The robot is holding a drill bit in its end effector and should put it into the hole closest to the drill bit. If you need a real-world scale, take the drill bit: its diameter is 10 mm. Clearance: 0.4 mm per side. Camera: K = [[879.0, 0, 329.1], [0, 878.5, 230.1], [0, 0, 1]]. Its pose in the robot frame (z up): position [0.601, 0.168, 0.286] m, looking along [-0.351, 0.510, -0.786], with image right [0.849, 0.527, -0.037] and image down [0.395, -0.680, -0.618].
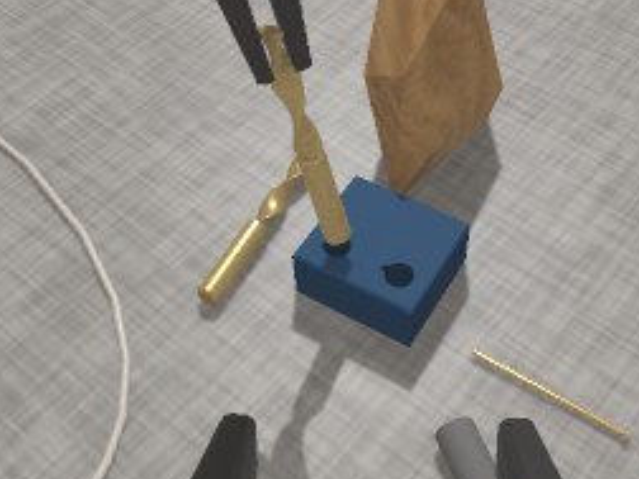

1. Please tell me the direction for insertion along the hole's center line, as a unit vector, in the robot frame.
[0.00, 0.00, -1.00]
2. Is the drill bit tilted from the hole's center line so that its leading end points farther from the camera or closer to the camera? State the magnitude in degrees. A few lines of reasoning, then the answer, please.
Leading end at (338, 236)
50 mm back along its center line: (302, 129)
If it were straight, that would be at (334, 141)
The difference has a component of 16.5 px farther from the camera
At about 2.22 px/mm, that's 16.5 / 2.22 = 7.4 mm
Its back end leans asin(7.4 / 50) = 9° that way, so its leading end points closer to the camera
Answer: closer, 9°
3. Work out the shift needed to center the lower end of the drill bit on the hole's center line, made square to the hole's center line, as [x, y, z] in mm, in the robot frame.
[-1.7, 1.2, 0.0]
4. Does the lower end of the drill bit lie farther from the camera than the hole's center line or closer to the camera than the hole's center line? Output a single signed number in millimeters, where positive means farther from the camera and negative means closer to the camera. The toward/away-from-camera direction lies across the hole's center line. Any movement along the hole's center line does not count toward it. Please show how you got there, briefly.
Leading end at (338, 236), hole at (337, 245)
Gap along the axis ≈ 8.0 mm
Pushed straight in, it lands at (339, 249)
Its miss has a component of 4.2 px closer to the camera
Scale that way ≈ 2.14 px/mm
Offset = 4.2 / 2.14 = 2.0 mm
Answer: -2.0
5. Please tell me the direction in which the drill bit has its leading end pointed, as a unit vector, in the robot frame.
[0.25, -0.01, -0.97]
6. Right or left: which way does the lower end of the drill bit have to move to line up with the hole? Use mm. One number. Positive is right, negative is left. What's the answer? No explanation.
-0.8
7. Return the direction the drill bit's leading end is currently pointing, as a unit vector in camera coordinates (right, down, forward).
[0.24, 0.70, 0.67]
